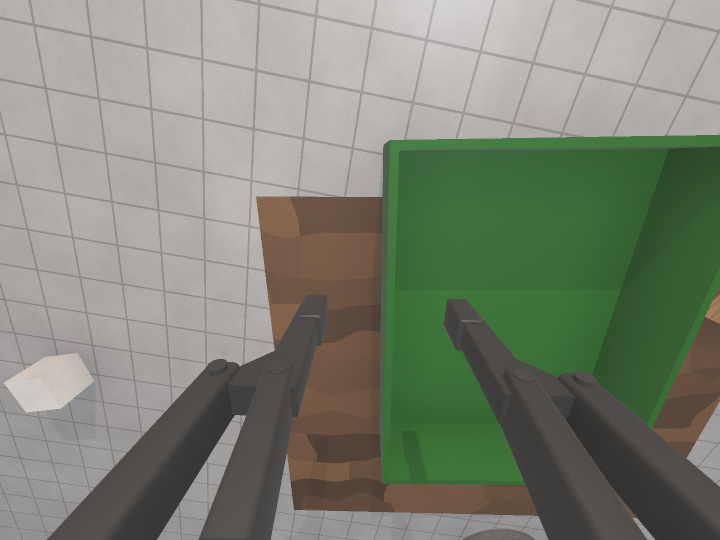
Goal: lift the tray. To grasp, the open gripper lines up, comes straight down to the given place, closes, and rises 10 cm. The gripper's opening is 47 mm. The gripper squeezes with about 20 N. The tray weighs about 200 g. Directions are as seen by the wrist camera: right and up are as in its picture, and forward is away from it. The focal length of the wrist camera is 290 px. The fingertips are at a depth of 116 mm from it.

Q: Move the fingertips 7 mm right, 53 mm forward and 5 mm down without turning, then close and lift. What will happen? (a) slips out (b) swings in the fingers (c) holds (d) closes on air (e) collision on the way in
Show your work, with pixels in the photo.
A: Open fingertips: (349, 305) and (430, 308)
Their height above the table: 26 mm
Way in: clear.
The fingers overlap it by 21 mm from their tips.
Width at the pads: 3 mm
Once gripped, the pads press on it head-on.
Weight: about 200 g
Center of mass: (507, 321), 79 mm horizontally from the middle of where it's gripped
The pads can hold that.
Answer: c
